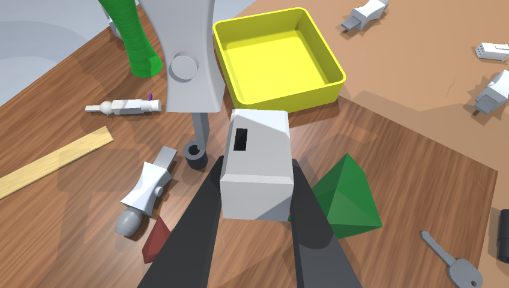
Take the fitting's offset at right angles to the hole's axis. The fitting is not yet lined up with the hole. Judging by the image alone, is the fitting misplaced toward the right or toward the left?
Toward the left
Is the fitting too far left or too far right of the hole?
left
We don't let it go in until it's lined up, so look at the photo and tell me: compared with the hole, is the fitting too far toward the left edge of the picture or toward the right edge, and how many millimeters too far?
Toward the left edge, 15.7 mm
